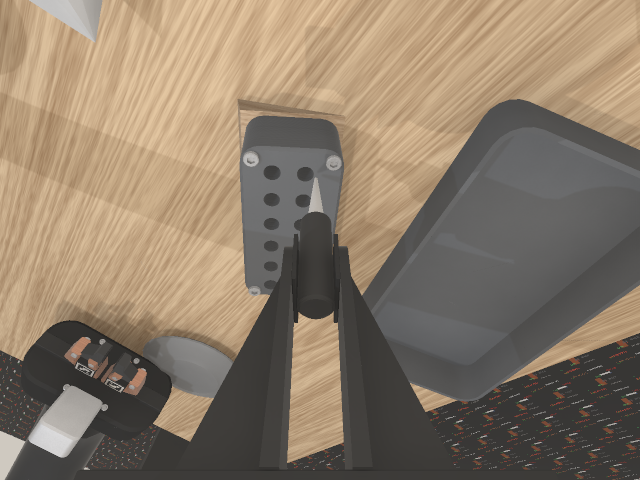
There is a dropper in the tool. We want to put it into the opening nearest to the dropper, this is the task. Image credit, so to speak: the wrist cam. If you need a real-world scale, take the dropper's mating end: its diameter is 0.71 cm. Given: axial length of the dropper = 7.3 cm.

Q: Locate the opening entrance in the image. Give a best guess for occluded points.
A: (305, 174)

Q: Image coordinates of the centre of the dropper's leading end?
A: (315, 178)

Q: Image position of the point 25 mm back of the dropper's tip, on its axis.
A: (315, 213)

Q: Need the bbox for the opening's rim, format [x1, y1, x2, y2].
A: [296, 166, 313, 181]

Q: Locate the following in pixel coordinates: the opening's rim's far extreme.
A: (305, 181)

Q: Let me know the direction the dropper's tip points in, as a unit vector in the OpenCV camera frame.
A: [0.00, -0.66, 0.75]

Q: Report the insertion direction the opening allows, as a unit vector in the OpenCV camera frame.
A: [-0.04, -0.65, 0.76]

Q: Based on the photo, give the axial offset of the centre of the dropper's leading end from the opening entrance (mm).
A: 4

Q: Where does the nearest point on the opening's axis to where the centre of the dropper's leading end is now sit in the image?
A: (305, 179)

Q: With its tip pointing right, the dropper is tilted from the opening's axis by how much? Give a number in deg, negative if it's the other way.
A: 2

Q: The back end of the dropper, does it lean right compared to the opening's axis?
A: no

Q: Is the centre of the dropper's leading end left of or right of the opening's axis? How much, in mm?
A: 5 mm right

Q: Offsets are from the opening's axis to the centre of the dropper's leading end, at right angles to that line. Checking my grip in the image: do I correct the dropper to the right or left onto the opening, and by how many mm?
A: Left, 5 mm

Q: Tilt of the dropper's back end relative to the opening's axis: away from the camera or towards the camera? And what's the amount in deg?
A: 0 degrees

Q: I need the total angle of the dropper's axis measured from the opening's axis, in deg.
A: 2
